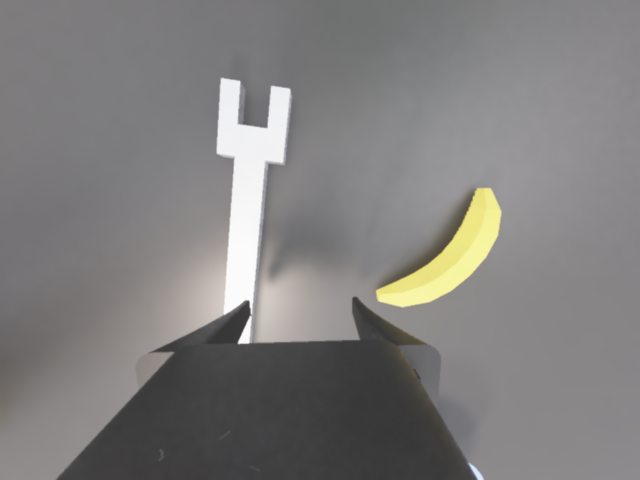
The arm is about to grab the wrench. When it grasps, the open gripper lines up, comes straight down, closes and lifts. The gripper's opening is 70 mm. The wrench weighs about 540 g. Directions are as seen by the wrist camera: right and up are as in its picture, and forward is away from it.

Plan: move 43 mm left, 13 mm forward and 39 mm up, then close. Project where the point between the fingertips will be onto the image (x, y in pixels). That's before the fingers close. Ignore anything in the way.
(245, 248)

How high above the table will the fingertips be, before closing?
8 mm

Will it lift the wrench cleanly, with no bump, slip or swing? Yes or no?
Yes

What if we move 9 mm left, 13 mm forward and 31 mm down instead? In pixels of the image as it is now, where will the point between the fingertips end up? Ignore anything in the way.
(291, 342)
